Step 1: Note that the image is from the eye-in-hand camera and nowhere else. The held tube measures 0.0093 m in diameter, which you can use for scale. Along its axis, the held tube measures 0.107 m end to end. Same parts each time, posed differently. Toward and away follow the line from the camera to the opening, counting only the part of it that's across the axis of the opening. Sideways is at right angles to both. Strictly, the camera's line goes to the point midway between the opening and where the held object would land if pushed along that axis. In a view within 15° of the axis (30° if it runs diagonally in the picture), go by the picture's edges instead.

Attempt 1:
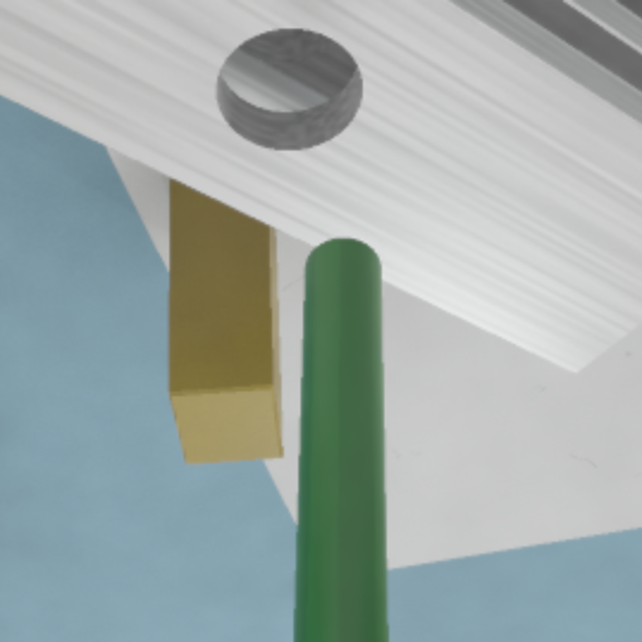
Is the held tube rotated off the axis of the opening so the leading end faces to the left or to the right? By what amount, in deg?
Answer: right, 3 deg
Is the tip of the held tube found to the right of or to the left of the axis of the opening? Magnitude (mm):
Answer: right, 6 mm
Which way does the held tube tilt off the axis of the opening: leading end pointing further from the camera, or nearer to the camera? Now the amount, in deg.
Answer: further, 10 deg
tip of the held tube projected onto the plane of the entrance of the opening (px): x=333, y=103

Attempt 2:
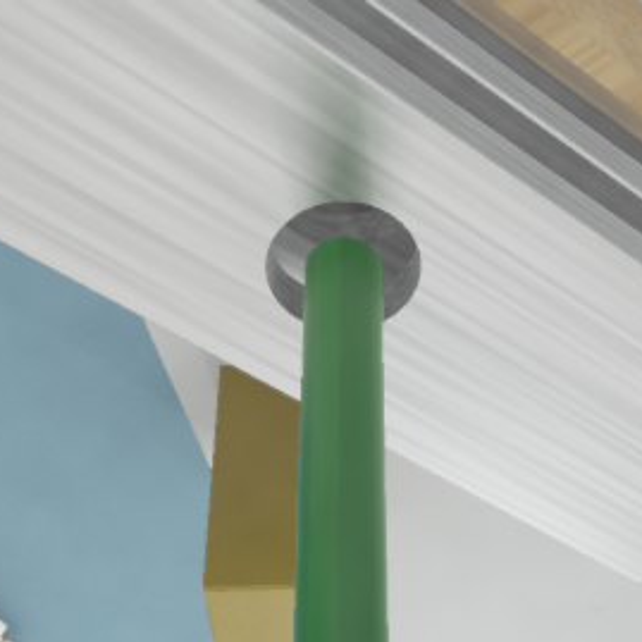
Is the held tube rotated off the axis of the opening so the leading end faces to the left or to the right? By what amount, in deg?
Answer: 0 deg
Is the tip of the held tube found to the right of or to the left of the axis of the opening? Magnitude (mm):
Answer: 0 mm
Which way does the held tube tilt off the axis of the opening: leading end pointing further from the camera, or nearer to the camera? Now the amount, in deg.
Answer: 0 deg
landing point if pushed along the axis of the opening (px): x=343, y=269

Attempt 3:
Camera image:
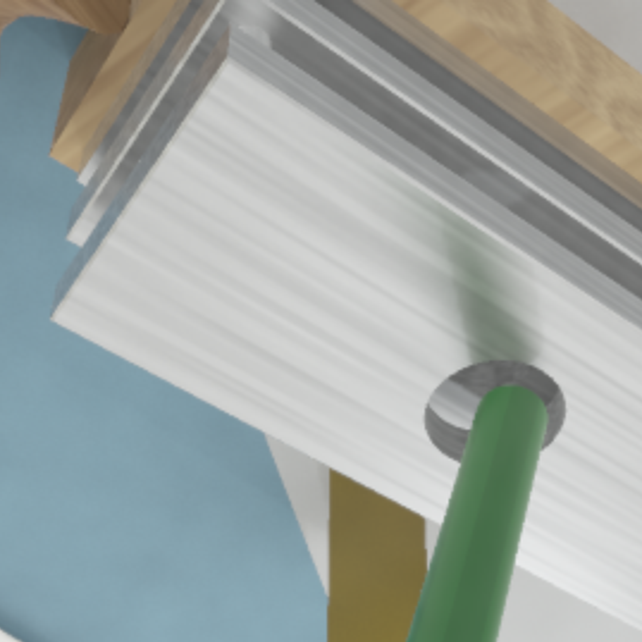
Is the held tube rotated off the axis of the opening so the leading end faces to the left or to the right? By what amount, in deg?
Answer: right, 11 deg
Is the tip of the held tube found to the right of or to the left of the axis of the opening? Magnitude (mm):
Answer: right, 2 mm
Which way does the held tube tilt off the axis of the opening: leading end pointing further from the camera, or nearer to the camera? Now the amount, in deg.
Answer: further, 13 deg
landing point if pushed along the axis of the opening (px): x=509, y=398

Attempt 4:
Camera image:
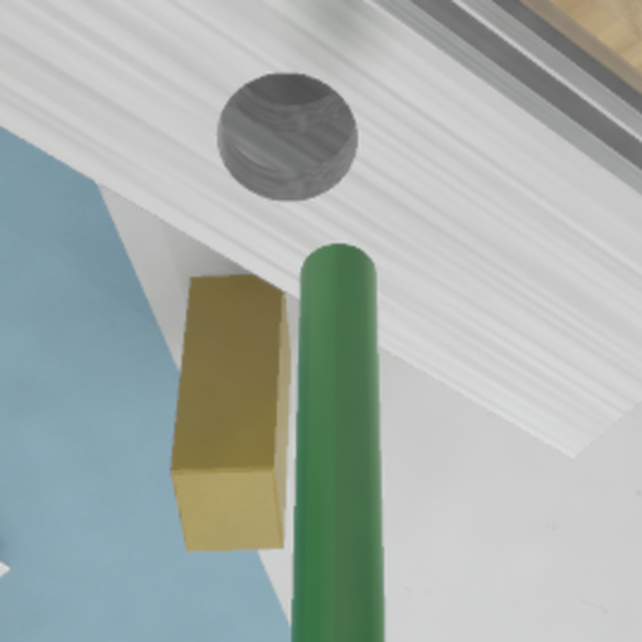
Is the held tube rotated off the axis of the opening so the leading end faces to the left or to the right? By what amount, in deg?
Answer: 0 deg
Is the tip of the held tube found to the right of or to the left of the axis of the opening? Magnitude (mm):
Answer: right, 7 mm
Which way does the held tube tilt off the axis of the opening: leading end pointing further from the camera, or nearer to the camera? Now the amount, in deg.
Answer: 0 deg
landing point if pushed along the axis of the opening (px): x=339, y=140

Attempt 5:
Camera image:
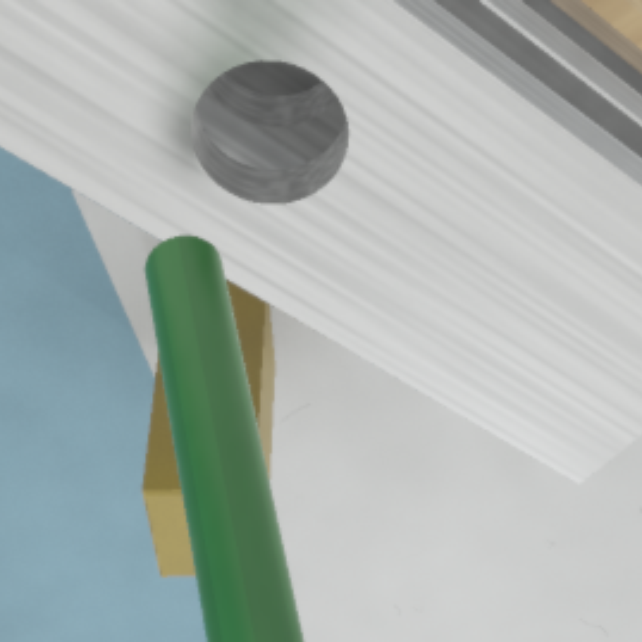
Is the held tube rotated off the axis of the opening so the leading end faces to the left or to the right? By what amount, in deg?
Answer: left, 11 deg
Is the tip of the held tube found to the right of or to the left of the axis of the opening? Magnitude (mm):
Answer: left, 9 mm
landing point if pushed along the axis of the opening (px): x=190, y=201

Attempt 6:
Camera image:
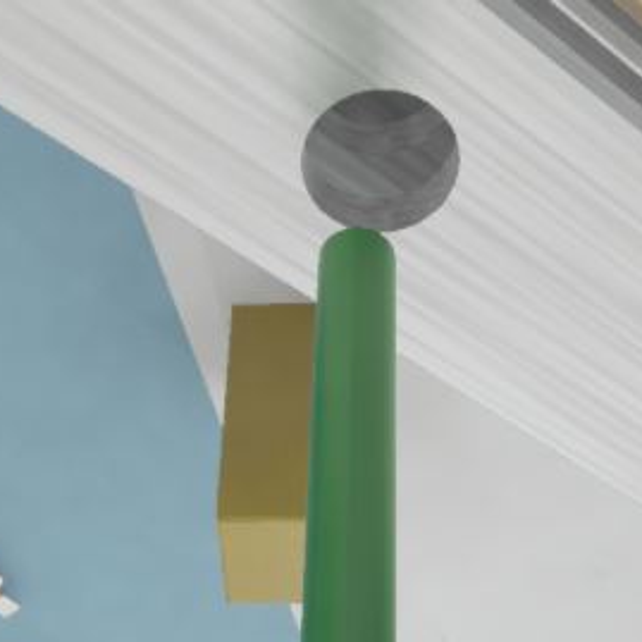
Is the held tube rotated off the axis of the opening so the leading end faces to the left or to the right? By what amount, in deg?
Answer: right, 1 deg
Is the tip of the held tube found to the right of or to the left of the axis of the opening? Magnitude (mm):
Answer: left, 3 mm
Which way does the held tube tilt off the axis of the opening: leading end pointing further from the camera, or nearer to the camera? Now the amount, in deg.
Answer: nearer, 2 deg
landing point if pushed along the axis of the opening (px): x=356, y=221

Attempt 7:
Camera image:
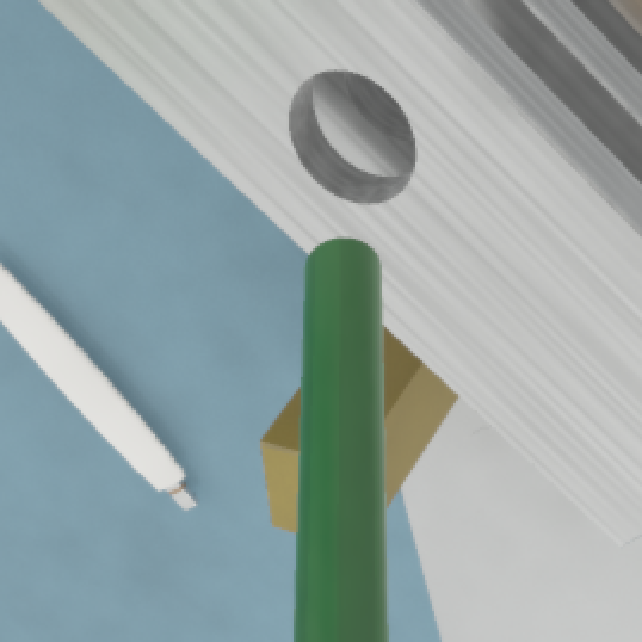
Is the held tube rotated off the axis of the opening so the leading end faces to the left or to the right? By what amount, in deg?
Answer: left, 22 deg
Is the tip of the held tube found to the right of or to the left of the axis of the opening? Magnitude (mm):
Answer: right, 9 mm
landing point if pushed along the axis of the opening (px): x=431, y=156

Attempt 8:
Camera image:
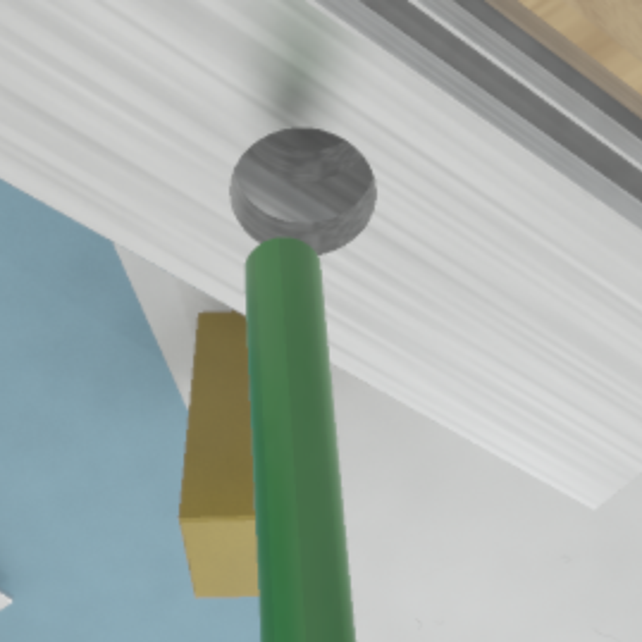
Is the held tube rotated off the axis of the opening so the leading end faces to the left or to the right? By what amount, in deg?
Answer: left, 4 deg
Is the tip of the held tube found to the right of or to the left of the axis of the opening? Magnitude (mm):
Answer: left, 2 mm
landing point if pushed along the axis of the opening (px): x=286, y=187
